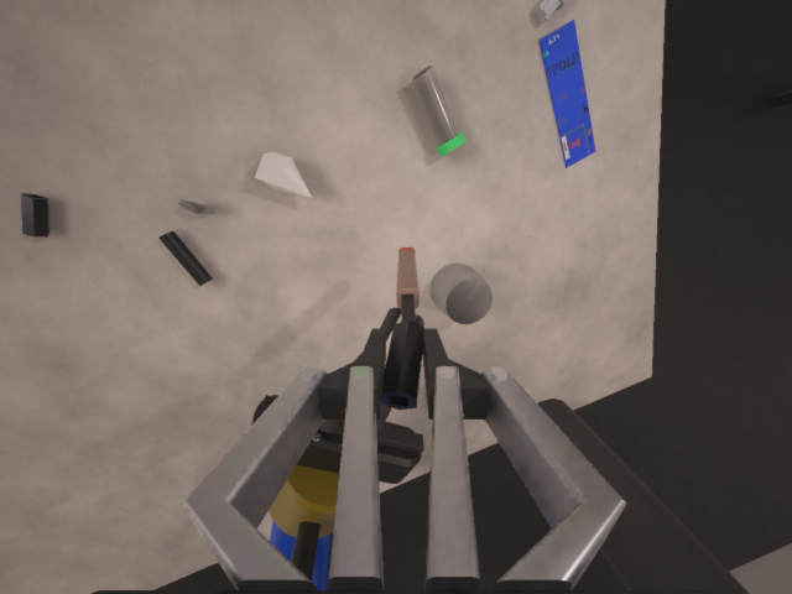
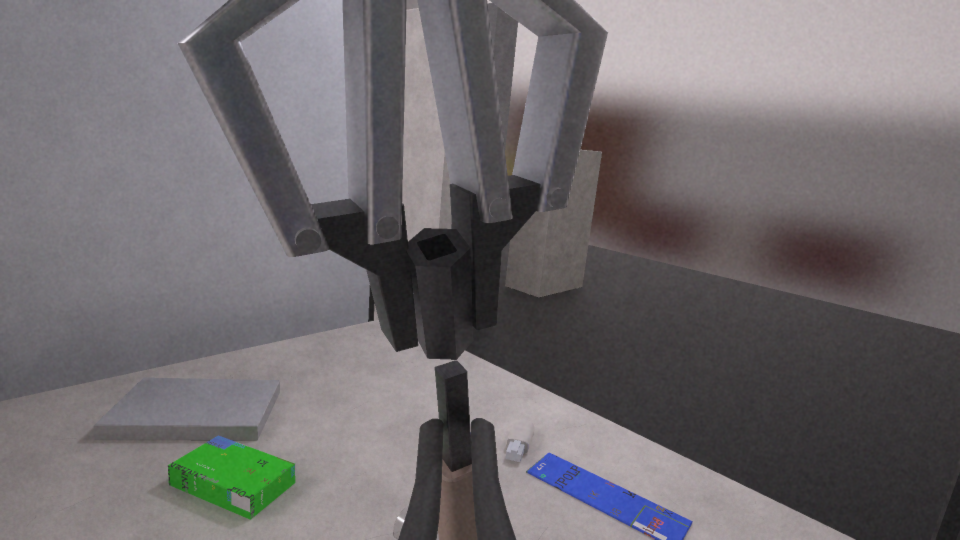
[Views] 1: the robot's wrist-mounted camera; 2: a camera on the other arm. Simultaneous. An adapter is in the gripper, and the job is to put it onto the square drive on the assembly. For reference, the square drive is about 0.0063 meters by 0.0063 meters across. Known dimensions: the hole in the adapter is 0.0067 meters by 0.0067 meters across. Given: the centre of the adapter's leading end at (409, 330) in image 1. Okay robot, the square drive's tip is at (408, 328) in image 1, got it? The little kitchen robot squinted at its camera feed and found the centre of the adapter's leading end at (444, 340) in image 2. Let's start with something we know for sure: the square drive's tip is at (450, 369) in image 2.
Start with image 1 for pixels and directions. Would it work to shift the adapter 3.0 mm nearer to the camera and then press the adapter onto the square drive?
Not yet. That move goes the wrong way. Tilt the adapter's back end 8° to the right and 19° nearer to the camera, pivoting on its leading end. Roll it 3° anticlockwise, as seen from its back end. Move the adapter 3.0 mm further from the camera. Then push it straight on.
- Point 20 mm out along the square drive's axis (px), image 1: (409, 356)
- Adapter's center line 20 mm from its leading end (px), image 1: (402, 373)
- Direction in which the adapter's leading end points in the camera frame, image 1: [0.13, -0.71, 0.69]
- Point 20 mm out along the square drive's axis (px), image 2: (445, 296)
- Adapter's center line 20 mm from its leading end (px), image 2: (439, 282)
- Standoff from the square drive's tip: 6.7 mm
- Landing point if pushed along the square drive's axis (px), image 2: (446, 363)
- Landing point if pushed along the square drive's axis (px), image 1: (409, 322)
